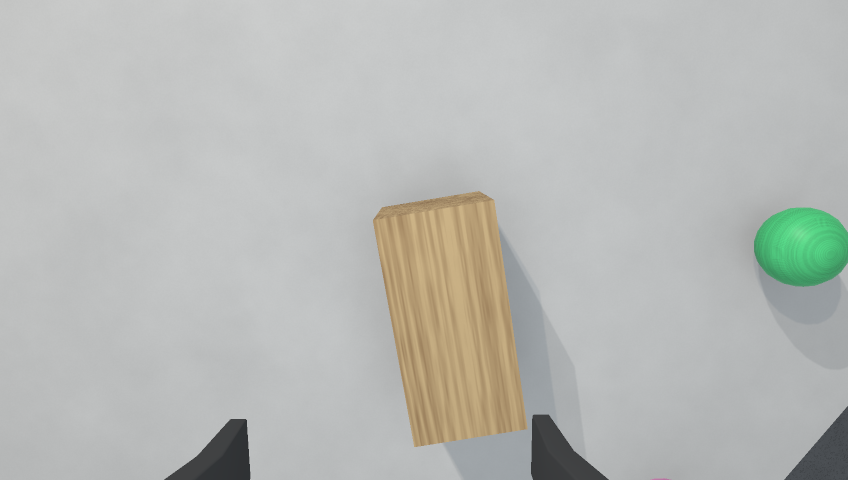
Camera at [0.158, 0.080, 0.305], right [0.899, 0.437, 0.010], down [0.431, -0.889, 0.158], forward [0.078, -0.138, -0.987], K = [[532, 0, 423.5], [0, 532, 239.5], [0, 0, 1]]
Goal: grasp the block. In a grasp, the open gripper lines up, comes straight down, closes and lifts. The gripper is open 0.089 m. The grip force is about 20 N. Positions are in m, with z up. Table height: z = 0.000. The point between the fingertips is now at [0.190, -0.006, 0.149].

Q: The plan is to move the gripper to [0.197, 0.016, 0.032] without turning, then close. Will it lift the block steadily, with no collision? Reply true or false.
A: true
